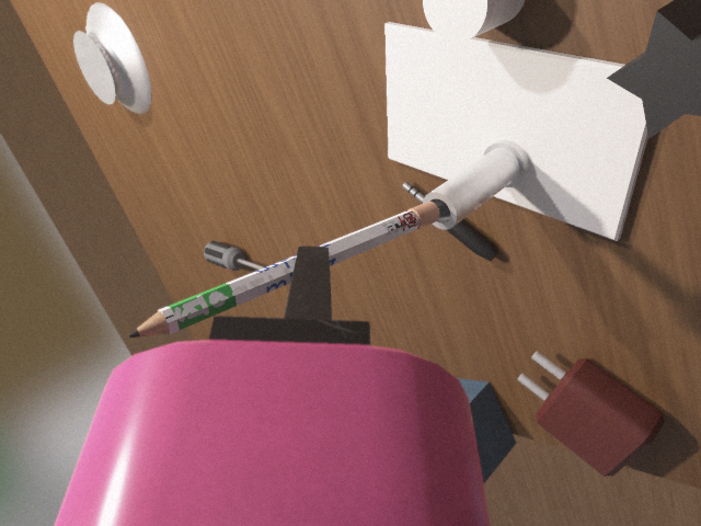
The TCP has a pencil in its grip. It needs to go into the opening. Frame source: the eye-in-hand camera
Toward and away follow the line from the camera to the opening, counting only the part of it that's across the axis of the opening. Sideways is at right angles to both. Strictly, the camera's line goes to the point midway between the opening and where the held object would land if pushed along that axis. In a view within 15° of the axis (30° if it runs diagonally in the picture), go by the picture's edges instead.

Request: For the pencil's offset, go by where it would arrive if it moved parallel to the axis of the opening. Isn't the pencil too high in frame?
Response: Yes
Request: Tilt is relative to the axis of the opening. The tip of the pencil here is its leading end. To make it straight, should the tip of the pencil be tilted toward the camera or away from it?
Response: The tip should be tilted 3° away from the camera.
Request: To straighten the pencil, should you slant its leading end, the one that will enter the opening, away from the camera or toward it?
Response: away
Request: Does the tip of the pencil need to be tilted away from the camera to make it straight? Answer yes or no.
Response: yes
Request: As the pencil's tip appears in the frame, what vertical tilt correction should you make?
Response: Tip tilted up
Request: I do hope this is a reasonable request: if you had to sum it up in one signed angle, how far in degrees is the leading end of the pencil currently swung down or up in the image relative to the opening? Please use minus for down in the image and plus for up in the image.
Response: -10°
